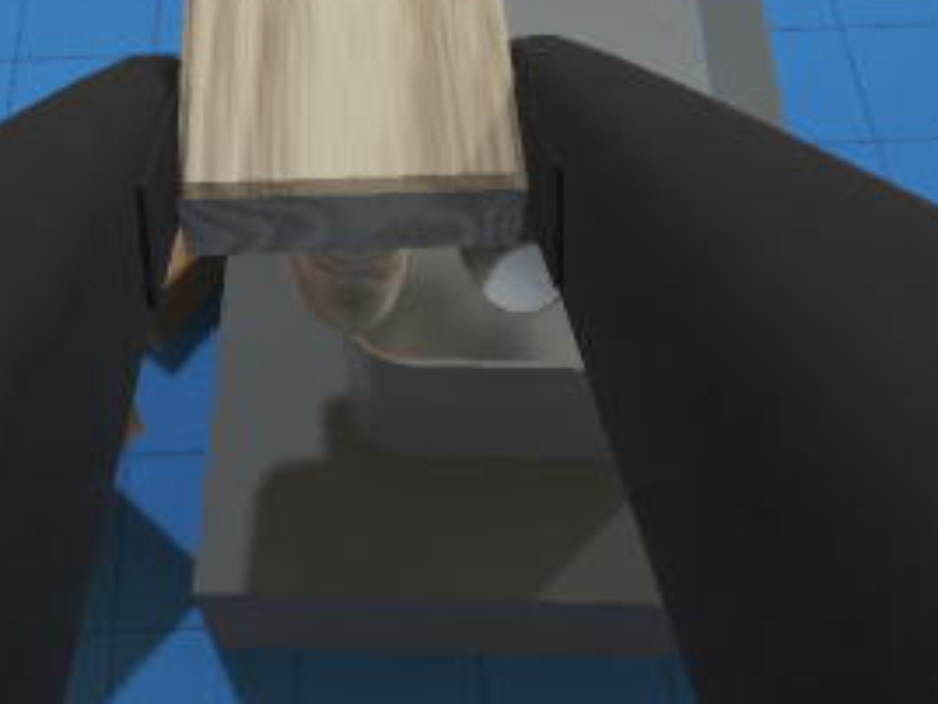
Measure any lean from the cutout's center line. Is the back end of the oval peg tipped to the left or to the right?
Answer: right
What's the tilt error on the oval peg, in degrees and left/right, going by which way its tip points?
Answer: 2° left
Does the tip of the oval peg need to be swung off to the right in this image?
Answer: Yes.
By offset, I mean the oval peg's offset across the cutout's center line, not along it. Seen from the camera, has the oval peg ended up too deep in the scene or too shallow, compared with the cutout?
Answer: Too shallow
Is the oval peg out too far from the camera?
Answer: No
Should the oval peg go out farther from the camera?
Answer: Yes
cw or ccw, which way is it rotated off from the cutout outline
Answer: ccw
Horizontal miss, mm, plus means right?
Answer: -19.2 mm
